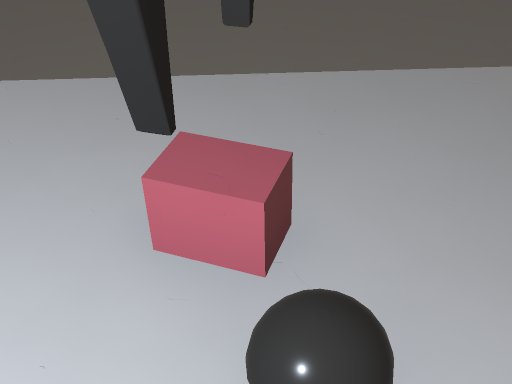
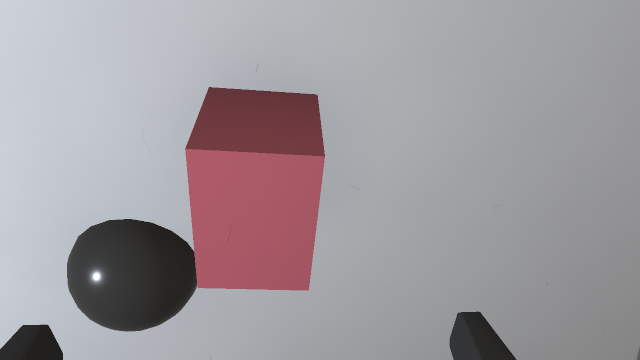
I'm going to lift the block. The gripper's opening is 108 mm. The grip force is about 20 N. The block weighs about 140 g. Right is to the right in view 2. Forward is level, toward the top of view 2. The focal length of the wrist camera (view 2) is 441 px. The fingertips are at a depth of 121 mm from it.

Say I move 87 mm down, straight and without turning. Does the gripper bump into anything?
No

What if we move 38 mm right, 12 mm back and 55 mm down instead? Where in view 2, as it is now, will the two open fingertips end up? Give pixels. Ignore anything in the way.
[230, 230] and [500, 225]

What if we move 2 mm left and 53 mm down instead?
[112, 214] and [404, 209]

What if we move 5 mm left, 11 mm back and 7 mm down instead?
[63, 343] and [425, 331]

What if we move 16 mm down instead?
[79, 293] and [437, 284]

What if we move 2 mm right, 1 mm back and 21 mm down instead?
[95, 281] and [440, 273]
